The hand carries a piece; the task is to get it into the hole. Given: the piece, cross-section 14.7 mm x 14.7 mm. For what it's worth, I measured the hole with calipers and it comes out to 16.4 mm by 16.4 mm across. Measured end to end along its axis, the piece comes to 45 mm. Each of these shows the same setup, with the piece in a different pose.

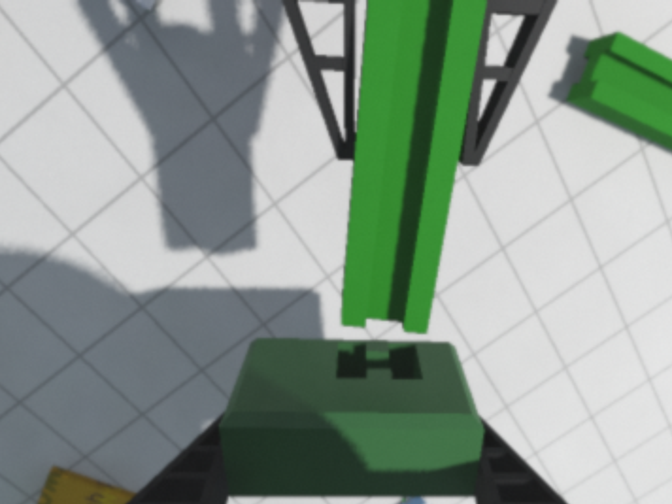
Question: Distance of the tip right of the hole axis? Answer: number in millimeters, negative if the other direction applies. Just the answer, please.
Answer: 0.5
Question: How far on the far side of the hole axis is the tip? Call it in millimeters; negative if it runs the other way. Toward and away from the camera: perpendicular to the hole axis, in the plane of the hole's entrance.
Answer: -5.8
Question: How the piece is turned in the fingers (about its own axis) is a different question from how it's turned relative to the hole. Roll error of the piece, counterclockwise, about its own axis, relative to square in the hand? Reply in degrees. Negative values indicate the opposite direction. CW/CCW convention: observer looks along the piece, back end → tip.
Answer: 0

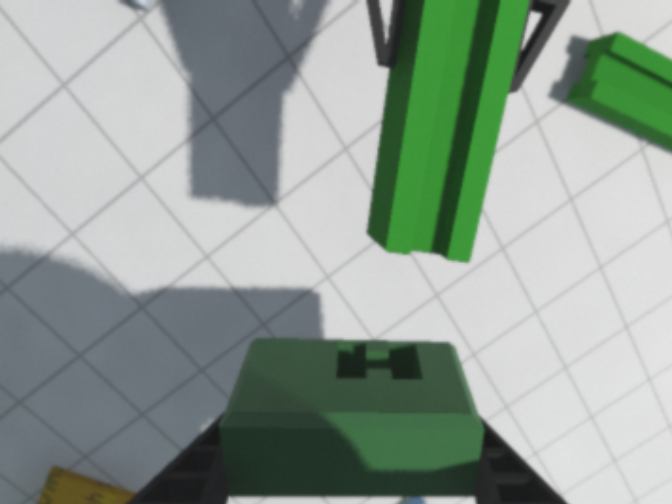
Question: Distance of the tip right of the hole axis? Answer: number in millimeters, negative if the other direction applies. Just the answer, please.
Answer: 6.0
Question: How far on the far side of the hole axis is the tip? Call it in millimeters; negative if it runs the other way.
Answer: -2.2
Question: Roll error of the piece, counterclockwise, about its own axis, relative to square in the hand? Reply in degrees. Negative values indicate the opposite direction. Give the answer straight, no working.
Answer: 11

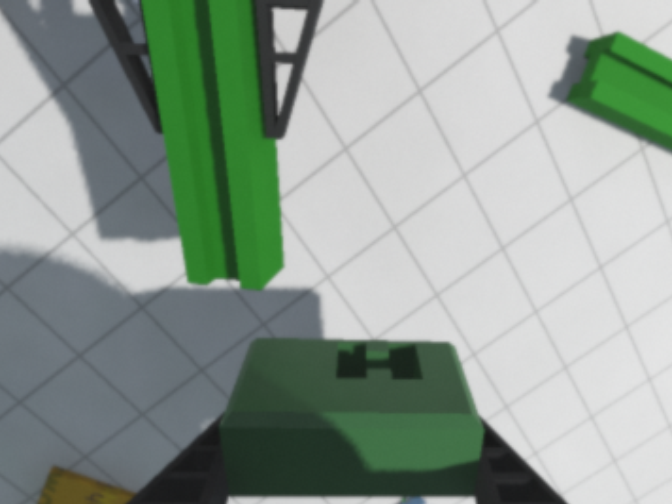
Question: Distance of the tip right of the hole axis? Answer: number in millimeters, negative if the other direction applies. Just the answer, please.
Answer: -27.0
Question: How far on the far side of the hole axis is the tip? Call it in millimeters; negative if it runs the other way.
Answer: 15.4
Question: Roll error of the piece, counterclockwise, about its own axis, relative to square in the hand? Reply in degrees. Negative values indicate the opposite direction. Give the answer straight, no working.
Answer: -11

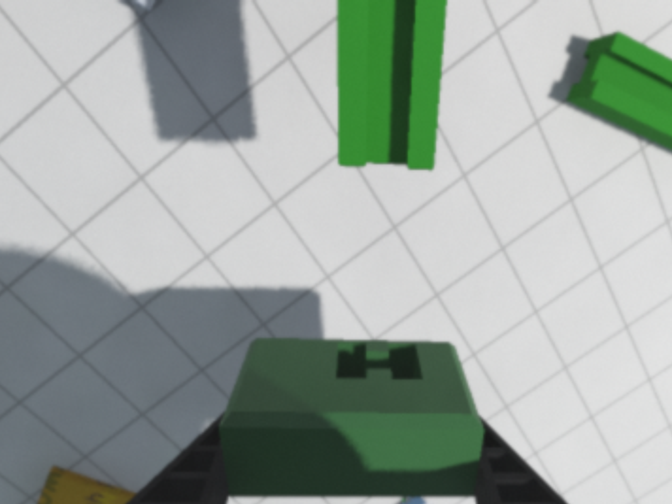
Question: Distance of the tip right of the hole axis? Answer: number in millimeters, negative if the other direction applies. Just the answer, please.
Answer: 0.0
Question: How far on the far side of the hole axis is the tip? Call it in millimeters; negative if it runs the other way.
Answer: 0.0

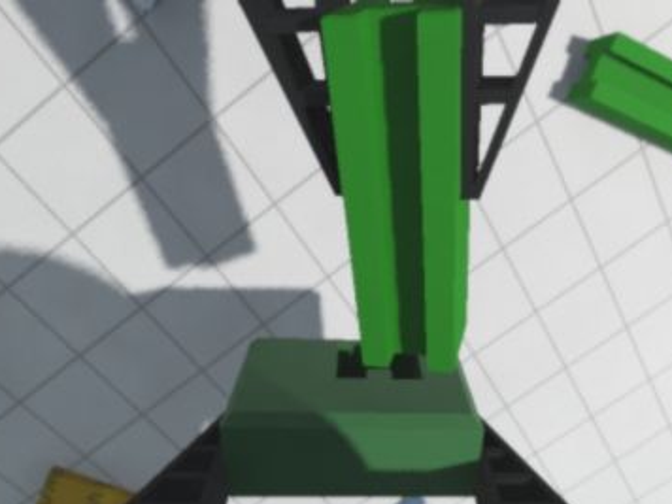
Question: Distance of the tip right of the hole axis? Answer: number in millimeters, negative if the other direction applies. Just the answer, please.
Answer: 6.9
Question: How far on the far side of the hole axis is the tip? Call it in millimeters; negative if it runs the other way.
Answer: -14.4
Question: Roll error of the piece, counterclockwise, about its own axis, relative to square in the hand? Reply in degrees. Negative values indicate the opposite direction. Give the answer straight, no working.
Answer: 0

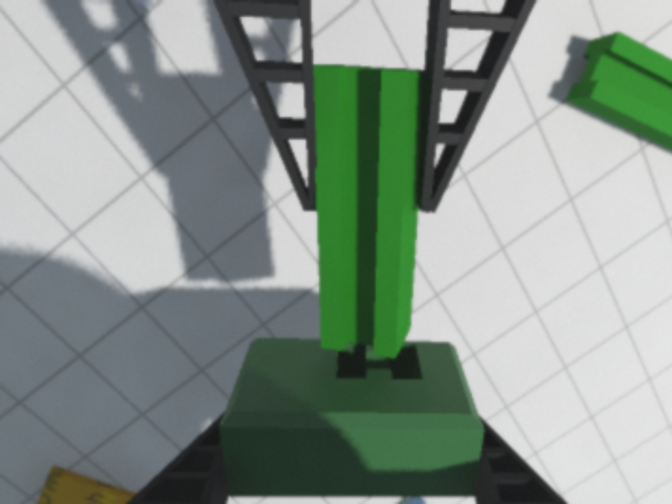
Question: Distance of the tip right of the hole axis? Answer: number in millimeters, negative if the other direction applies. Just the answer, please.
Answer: -2.2
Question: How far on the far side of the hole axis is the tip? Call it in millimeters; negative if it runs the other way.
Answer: 3.4
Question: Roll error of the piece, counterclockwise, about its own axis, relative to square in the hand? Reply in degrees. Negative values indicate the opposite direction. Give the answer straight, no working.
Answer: -20

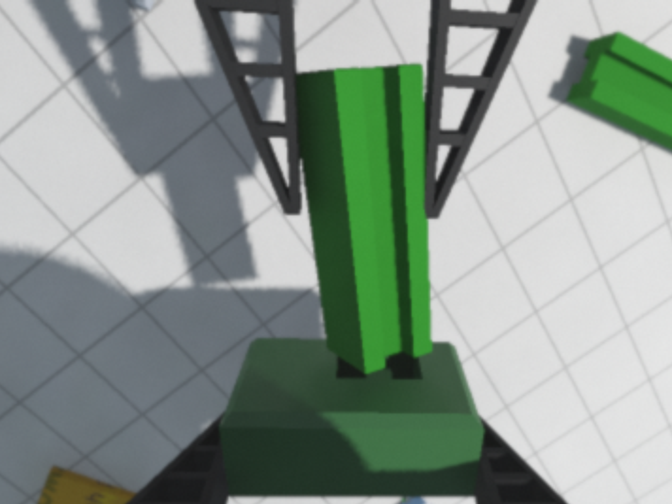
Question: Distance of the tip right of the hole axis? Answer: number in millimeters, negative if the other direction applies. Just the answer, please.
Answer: 0.1
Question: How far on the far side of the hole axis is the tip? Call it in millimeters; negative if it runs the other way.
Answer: -2.2
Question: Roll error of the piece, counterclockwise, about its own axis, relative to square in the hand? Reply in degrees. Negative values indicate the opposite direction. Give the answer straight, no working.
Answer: 28

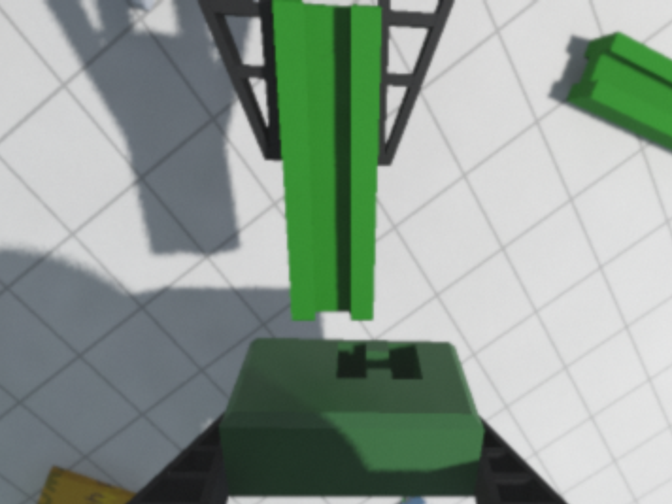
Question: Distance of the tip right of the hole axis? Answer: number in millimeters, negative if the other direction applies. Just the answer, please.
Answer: -9.1
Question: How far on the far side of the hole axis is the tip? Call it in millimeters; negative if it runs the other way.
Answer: 2.1
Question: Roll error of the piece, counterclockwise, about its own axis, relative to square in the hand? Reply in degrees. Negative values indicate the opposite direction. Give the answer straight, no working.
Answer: 4
